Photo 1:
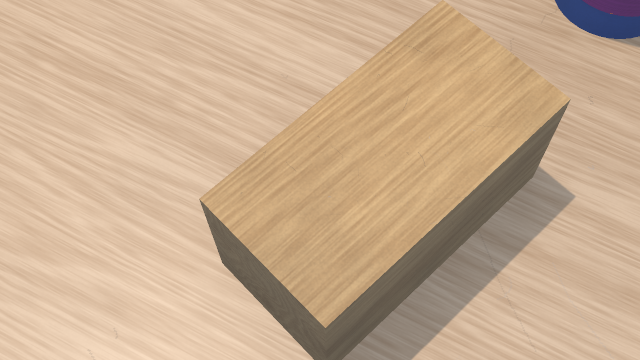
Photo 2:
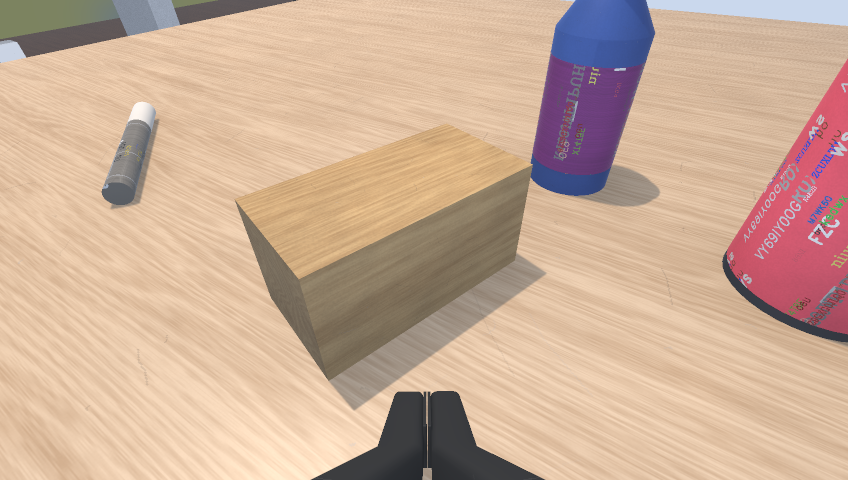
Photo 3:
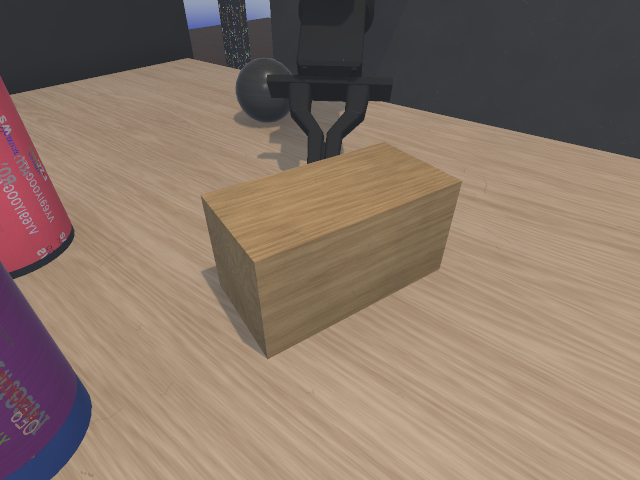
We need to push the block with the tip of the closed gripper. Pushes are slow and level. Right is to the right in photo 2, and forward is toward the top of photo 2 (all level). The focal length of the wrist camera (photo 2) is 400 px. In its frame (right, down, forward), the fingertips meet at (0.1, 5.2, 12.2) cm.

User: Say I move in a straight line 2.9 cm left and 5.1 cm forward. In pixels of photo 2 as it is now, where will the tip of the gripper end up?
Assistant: (355, 287)

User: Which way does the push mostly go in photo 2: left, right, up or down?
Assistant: up

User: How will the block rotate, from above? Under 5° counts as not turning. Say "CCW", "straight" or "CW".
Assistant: CW

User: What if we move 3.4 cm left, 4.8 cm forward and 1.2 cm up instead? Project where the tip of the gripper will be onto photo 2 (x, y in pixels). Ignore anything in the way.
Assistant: (335, 272)

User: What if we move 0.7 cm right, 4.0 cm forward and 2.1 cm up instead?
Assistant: (447, 267)

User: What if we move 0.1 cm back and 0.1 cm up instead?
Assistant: (427, 411)

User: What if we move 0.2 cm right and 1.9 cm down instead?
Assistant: (434, 438)

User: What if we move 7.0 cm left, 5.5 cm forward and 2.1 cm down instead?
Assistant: (269, 314)

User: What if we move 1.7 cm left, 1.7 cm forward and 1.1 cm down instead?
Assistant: (378, 380)
